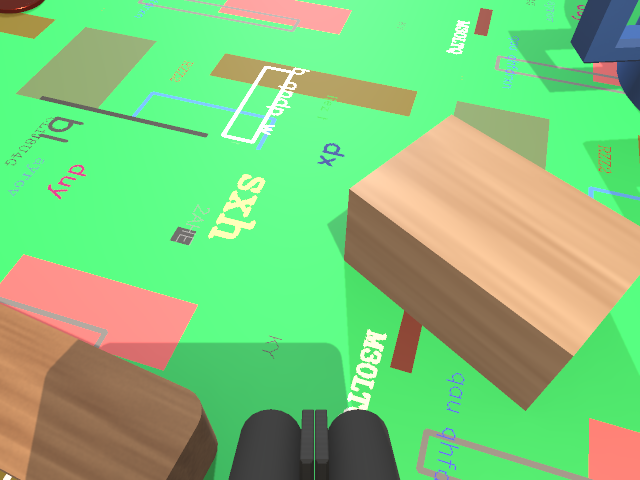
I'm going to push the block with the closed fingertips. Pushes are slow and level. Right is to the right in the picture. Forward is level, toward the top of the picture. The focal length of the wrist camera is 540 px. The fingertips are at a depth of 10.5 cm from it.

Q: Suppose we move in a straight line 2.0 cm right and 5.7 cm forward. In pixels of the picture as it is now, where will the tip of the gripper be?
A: (391, 218)

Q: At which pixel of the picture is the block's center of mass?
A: (485, 252)

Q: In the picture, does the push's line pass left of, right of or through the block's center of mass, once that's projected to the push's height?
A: Left of it

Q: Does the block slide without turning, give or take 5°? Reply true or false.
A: false
